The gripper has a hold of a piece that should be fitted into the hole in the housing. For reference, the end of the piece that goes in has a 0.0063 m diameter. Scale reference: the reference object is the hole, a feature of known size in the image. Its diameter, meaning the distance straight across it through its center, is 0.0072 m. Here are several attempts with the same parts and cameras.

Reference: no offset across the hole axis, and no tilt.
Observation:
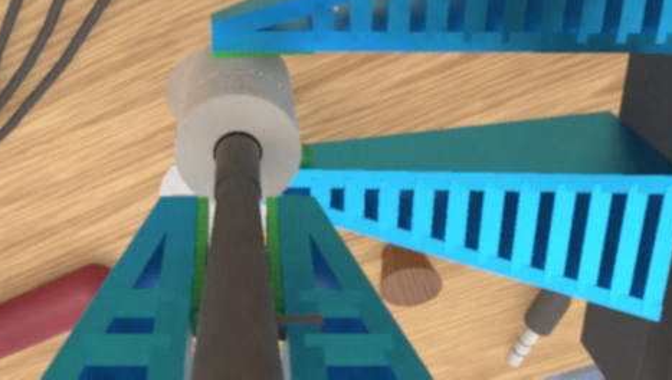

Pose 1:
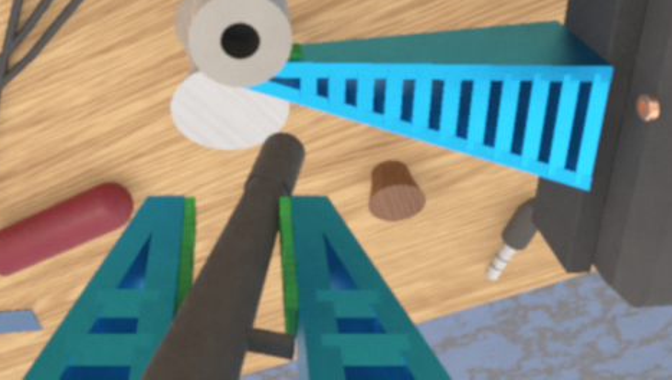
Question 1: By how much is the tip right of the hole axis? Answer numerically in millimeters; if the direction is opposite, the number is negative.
6.1

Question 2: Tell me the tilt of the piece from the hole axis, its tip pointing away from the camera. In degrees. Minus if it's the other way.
1

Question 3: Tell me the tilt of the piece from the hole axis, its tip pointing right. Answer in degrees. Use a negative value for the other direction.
15

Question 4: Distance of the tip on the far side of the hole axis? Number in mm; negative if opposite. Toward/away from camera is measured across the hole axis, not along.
4.4

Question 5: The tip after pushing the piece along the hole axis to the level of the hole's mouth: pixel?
[275, 62]

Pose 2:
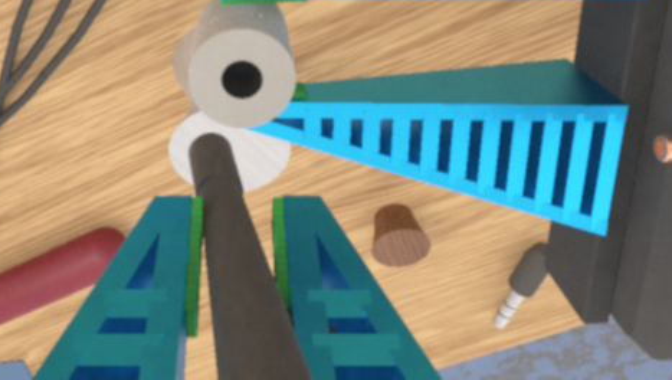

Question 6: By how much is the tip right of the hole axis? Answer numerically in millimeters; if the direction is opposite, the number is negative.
-4.6

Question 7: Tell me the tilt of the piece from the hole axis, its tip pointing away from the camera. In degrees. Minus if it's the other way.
-2

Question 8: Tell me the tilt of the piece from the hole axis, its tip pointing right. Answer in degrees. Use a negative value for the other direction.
-9

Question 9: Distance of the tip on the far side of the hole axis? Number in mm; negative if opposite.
1.6

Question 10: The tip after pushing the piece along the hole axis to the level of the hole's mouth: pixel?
[214, 87]

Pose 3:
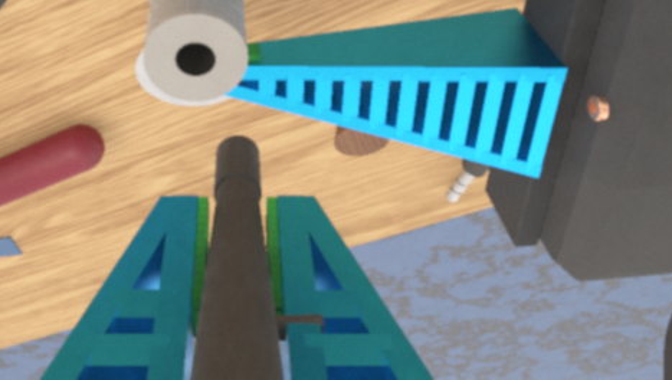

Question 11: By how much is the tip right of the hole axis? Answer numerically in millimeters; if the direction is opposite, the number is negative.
6.5

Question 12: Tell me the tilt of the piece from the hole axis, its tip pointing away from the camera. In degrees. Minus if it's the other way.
12

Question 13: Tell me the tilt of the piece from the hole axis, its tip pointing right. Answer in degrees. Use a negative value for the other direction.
2

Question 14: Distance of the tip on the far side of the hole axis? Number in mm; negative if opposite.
-1.4

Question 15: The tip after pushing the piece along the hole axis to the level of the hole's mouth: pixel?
[232, 52]

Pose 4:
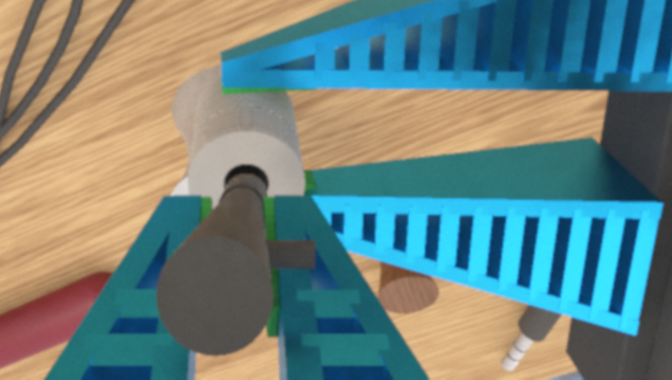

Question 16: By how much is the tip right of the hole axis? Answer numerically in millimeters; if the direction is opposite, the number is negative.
-0.1

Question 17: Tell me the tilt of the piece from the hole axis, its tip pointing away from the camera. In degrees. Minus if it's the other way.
23

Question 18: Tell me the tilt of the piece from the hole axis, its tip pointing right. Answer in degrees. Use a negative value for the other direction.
3

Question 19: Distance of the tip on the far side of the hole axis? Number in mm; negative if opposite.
-3.3

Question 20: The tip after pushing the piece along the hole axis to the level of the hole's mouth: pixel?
[245, 165]

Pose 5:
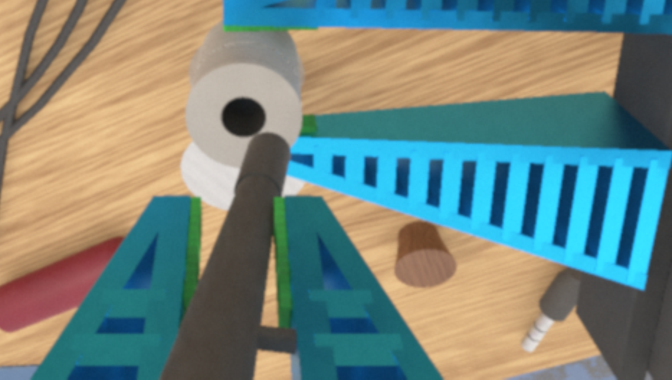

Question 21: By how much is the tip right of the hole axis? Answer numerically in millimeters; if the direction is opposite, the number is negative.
4.1

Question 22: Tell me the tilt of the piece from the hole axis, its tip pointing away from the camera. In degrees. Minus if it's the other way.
-2

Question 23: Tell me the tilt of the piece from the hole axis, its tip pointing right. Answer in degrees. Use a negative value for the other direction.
7

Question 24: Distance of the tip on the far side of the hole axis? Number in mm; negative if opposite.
-0.5

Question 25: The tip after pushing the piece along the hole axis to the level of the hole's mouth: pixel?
[269, 116]

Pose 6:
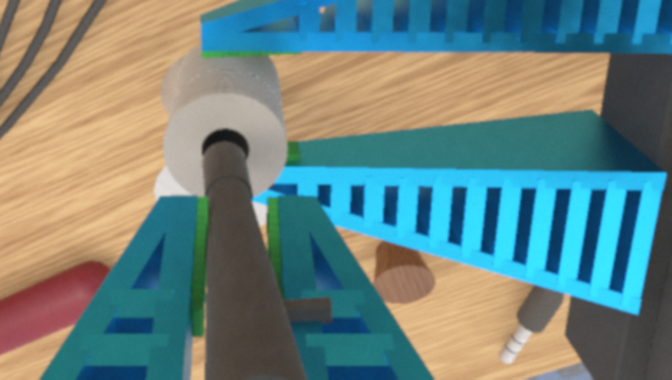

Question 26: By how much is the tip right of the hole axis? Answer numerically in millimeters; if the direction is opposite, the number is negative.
-0.2

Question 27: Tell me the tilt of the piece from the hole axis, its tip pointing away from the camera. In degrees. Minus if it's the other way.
5

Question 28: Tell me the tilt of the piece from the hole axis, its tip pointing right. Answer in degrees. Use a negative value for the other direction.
-4

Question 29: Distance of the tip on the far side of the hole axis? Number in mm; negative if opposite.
0.0

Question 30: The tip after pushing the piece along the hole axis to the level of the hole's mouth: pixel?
[224, 149]

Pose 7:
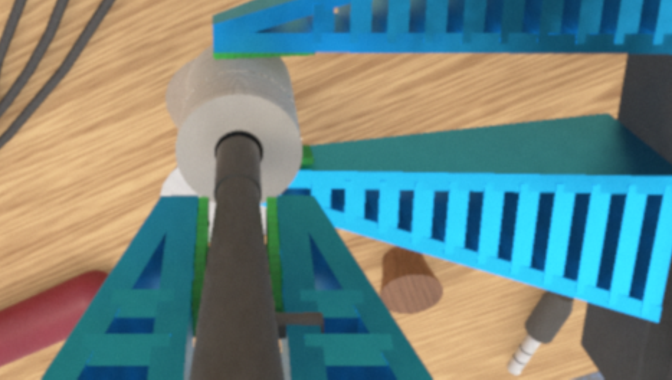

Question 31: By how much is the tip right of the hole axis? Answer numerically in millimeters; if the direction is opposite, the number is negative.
-0.1

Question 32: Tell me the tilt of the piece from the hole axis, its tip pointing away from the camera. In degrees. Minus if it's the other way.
0

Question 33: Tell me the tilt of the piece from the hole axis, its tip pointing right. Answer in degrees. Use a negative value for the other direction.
0

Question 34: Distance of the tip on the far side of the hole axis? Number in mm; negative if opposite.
-0.1

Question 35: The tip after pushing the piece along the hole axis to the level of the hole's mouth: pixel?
[238, 151]
